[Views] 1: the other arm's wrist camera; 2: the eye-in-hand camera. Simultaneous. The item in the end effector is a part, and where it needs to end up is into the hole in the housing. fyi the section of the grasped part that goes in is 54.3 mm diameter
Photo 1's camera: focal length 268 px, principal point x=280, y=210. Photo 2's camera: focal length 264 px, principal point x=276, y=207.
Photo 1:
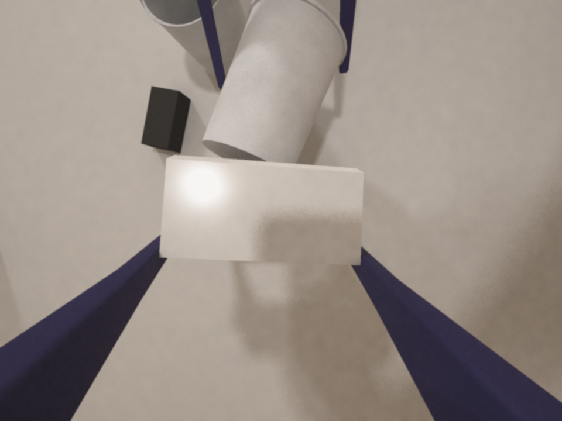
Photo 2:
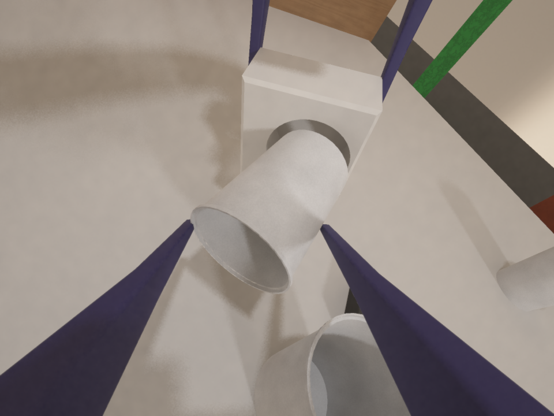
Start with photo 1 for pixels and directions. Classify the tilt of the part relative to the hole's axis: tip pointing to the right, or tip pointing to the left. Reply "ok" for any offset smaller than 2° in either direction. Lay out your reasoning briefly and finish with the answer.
Tip at x=246, y=162
50 mm back along its center line: x=277, y=85
If it were straight, that would be at x=251, y=79
The difference has a component of 26.5 px to the right
At about 1.68 px/mm, that's 26.5 / 1.68 = 15.8 mm
Its back end leans asin(15.8 / 50) = 18° that way, so its tip points to the left
Final answer: left

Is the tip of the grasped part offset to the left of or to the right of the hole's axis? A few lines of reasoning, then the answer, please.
Tip at x=246, y=162, hole at x=252, y=177
Gap along the axis ≈ 8.7 mm
Pushed straight in, it lands at x=245, y=176
Its miss has a component of 6.4 px to the left
Scale that way ≈ 1.71 px/mm
Offset = 6.4 / 1.71 = 3.7 mm
Final answer: left
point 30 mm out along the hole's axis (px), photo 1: x=255, y=127
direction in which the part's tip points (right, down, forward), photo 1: [-0.37, 0.93, -0.06]
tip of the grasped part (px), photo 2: x=309, y=166
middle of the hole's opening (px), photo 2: x=306, y=156
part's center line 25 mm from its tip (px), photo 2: x=292, y=187
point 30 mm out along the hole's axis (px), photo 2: x=298, y=187
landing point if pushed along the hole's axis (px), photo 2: x=311, y=158

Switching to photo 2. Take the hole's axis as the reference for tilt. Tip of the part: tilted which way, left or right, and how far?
18° to the right

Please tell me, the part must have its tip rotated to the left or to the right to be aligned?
To the left.
